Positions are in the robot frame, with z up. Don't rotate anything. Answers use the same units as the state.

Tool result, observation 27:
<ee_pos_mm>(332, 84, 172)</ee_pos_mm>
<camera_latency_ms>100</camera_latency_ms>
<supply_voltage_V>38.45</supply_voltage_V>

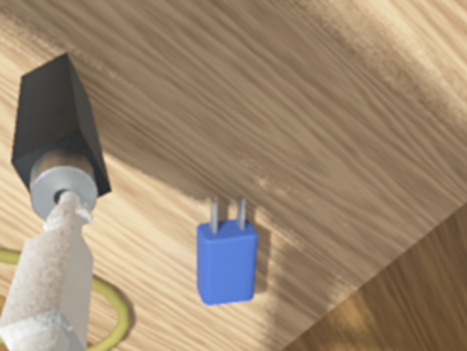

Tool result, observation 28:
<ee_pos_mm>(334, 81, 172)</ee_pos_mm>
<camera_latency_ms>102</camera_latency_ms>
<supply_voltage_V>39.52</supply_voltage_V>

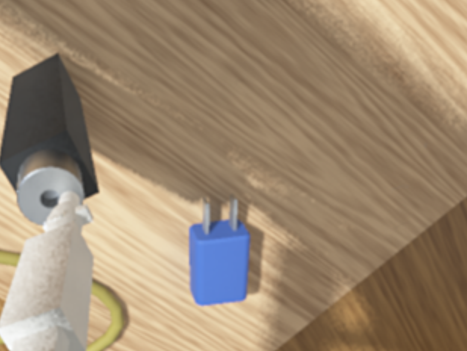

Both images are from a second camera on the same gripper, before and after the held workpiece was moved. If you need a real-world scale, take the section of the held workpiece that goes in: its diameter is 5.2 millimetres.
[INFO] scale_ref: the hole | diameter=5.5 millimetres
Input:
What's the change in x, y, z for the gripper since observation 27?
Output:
(2, -3, 0)

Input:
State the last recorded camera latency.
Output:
102 ms

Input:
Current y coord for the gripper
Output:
81 mm
